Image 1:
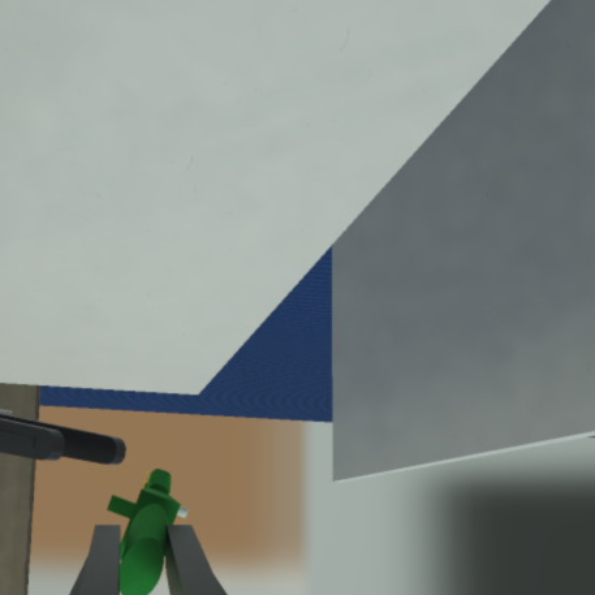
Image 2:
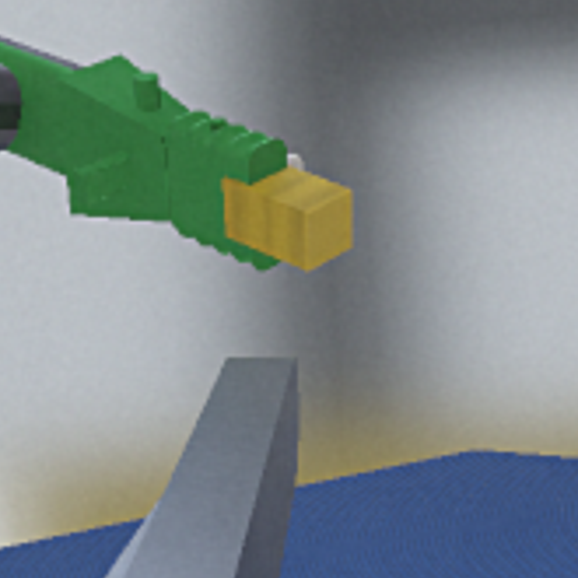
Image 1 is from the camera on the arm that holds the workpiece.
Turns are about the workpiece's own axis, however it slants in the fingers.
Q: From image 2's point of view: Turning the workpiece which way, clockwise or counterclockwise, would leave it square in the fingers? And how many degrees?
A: Clockwise, 20 degrees
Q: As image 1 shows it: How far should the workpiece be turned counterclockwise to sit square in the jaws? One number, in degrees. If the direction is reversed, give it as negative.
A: 20
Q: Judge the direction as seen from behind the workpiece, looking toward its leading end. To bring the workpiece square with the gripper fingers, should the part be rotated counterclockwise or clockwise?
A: Counterclockwise
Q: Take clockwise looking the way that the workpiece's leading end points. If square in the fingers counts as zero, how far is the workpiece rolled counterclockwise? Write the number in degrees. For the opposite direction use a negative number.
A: -20
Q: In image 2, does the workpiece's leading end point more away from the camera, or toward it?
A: Toward
